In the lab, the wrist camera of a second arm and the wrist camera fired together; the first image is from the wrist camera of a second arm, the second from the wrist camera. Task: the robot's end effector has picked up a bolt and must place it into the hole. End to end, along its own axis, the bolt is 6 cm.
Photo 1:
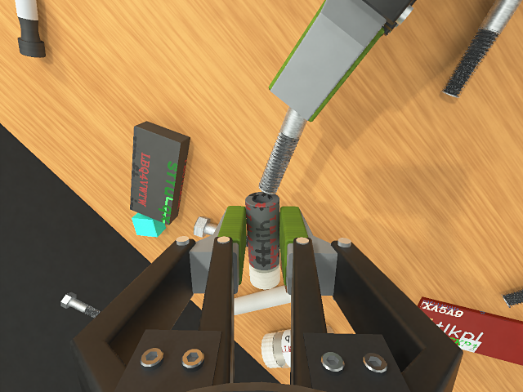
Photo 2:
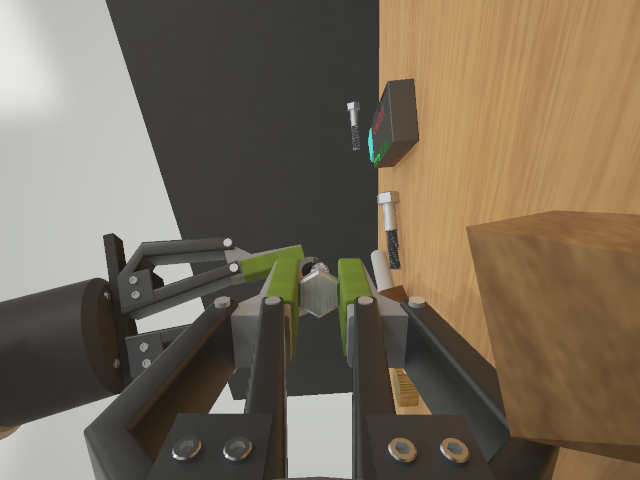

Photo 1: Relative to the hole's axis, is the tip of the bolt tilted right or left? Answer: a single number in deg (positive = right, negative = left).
-21
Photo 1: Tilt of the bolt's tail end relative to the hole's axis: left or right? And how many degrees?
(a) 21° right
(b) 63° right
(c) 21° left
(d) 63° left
a
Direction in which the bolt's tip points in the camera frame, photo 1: [-0.31, 0.80, 0.52]
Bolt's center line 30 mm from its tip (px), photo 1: (289, 134)
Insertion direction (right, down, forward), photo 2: [0.02, 0.33, 0.94]
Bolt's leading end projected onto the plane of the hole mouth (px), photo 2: (319, 273)
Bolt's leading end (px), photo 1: (267, 189)
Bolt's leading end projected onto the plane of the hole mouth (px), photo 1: (267, 194)
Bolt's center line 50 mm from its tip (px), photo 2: (319, 289)
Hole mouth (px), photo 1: (262, 198)
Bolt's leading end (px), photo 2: (319, 271)
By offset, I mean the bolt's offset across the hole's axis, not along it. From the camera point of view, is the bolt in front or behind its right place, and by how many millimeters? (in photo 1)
Behind, 4.3 mm
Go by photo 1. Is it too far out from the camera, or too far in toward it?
Too far out from the camera, 4.3 mm.
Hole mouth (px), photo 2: (310, 271)
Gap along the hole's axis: 3.0 mm
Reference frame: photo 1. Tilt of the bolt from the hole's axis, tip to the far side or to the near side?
Far side
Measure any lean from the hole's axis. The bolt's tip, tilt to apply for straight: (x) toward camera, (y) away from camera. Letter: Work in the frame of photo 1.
x
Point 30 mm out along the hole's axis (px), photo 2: (309, 255)
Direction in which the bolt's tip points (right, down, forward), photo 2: [0.03, -0.04, 1.00]
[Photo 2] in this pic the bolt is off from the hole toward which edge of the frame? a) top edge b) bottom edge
b
